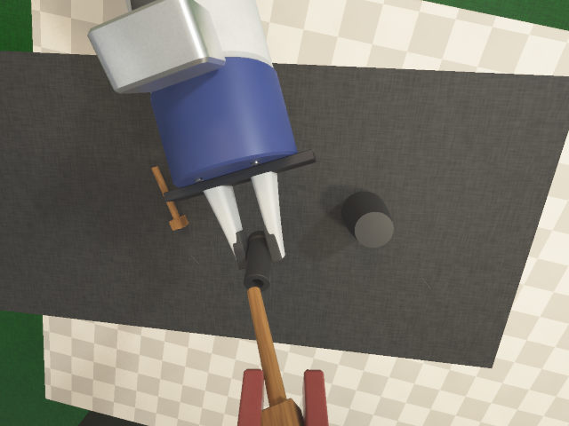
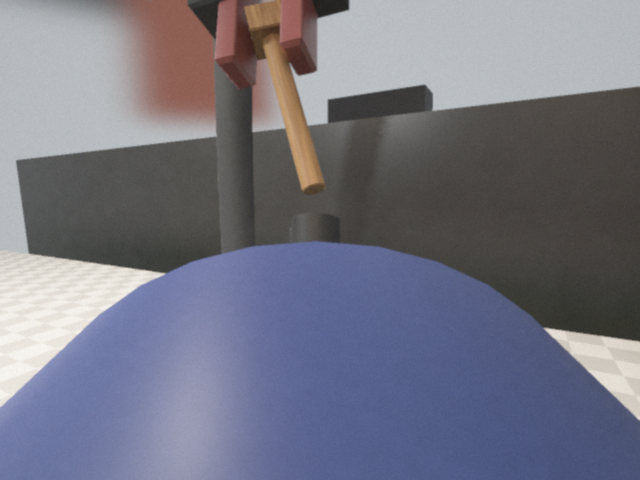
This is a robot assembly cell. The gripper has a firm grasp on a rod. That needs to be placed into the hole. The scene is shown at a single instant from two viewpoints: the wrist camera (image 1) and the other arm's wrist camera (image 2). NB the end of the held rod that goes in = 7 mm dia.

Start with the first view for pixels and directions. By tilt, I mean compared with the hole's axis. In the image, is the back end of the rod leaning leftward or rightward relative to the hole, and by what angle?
Rightward, 15°
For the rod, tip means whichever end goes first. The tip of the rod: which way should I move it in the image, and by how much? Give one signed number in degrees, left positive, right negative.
-15°
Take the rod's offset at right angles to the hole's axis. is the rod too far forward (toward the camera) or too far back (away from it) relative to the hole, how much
too far forward, 3.7 mm
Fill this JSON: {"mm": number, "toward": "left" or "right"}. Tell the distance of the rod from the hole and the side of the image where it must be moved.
{"mm": 1.3, "toward": "right"}
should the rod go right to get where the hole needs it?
yes
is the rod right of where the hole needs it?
no
